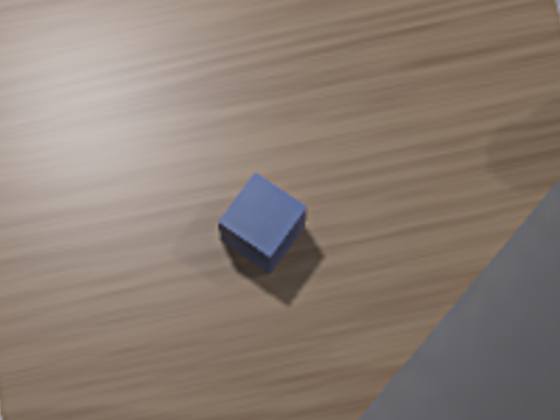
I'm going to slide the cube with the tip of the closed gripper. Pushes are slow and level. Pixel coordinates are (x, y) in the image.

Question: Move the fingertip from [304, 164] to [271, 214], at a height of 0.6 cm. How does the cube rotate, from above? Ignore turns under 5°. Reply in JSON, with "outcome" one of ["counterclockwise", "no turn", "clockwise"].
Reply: {"outcome": "no turn"}
